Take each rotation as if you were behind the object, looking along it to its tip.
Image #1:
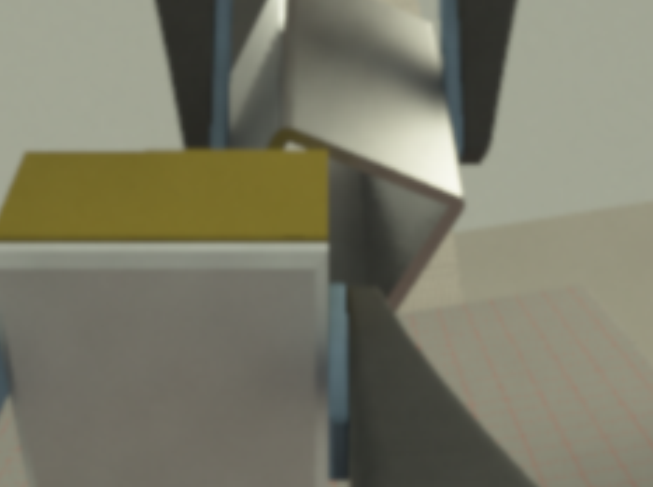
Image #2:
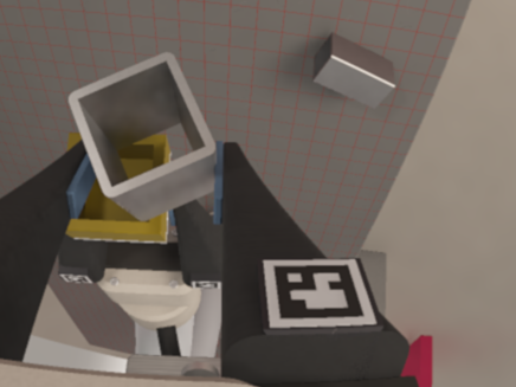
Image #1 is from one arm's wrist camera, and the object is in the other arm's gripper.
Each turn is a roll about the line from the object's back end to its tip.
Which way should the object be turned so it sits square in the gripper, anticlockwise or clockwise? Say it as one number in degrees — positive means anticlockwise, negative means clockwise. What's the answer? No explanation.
-25
